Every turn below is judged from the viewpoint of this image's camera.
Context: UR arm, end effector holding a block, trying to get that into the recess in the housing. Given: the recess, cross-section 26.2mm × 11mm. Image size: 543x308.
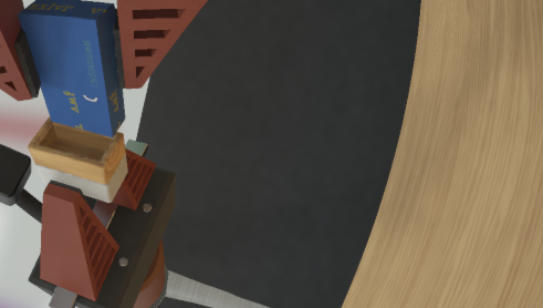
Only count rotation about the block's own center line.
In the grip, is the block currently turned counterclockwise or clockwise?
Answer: Clockwise
